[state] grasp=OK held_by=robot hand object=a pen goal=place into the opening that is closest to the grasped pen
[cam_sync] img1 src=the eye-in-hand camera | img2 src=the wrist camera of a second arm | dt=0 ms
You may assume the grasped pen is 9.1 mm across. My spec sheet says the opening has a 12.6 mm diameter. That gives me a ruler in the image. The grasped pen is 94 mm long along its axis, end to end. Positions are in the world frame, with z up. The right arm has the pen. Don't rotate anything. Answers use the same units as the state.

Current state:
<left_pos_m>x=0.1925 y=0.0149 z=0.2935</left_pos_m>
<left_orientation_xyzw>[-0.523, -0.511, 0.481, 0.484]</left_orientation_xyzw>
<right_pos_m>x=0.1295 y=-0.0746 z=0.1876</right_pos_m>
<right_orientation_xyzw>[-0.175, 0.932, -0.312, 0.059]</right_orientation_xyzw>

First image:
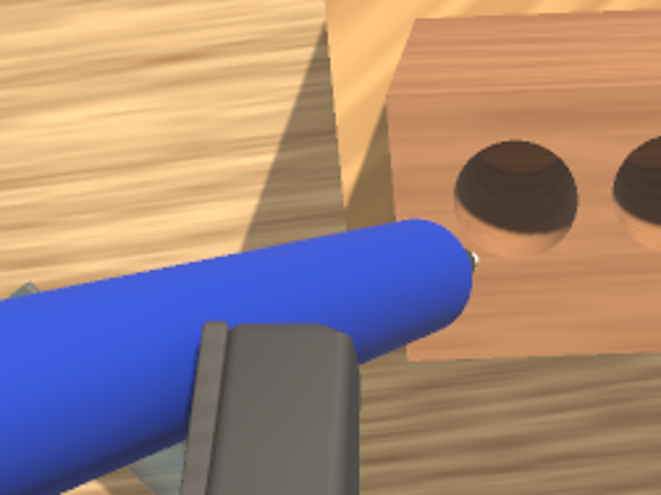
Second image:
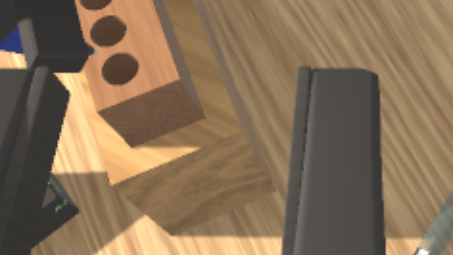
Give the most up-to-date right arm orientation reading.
[-0.175, 0.932, -0.312, 0.059]

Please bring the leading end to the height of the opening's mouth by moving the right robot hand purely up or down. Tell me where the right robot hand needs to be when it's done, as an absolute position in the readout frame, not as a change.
x=0.1295 y=-0.0746 z=0.1677

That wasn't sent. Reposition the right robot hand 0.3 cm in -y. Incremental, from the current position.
x=0.0000 y=-0.0030 z=0.0000
